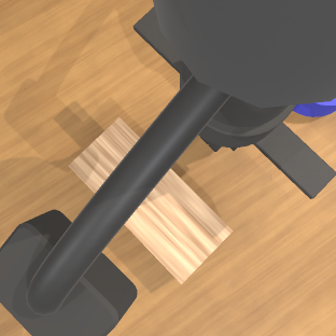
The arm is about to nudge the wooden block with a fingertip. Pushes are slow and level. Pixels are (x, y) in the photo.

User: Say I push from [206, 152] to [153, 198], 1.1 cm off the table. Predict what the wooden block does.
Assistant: It slides along with almost no turn.
